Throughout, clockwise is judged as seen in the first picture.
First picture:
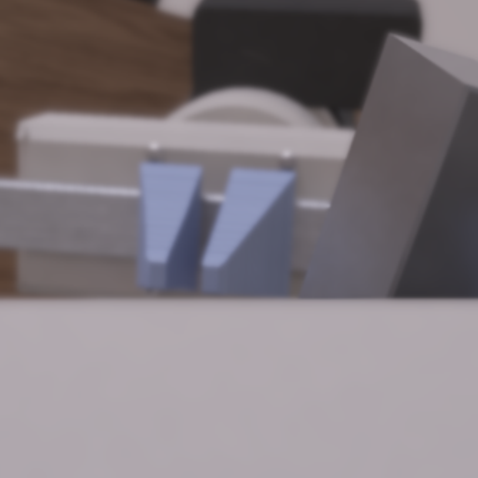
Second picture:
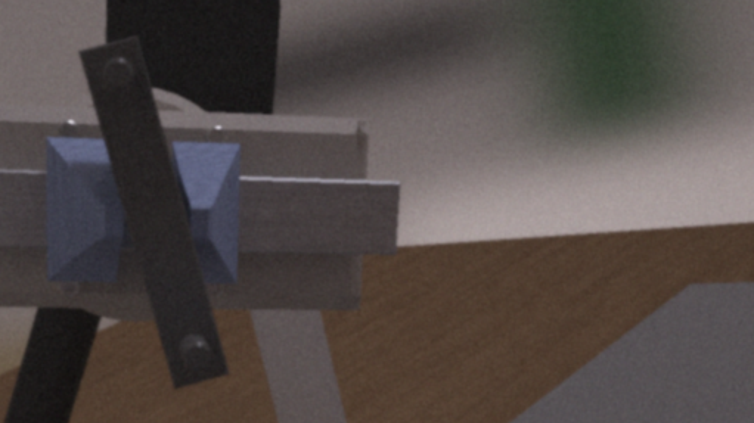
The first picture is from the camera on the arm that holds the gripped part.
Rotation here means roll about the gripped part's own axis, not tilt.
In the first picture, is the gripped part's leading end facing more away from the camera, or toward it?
away

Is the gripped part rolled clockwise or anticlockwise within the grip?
clockwise
